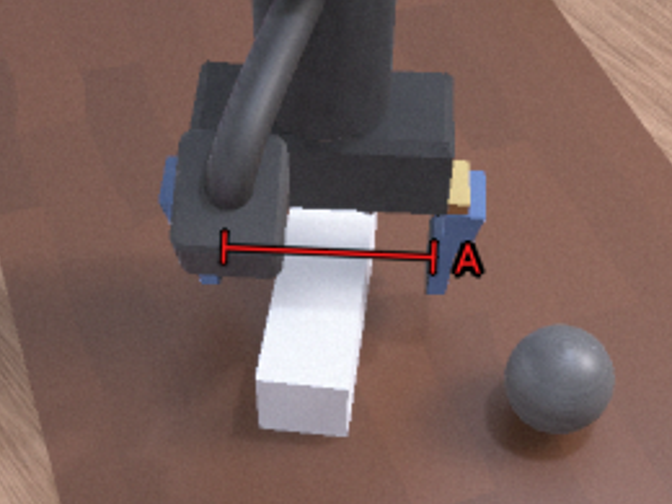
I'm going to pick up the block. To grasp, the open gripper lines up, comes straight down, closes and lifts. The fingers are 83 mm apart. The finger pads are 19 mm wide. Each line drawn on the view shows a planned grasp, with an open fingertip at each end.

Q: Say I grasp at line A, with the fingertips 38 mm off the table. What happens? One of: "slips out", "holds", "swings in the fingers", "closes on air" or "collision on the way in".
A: closes on air
